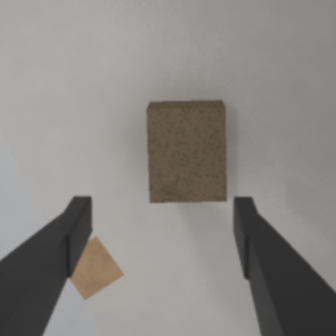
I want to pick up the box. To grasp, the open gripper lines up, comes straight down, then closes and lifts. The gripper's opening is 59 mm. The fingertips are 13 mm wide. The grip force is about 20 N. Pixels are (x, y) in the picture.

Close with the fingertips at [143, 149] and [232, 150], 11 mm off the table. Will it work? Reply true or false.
true
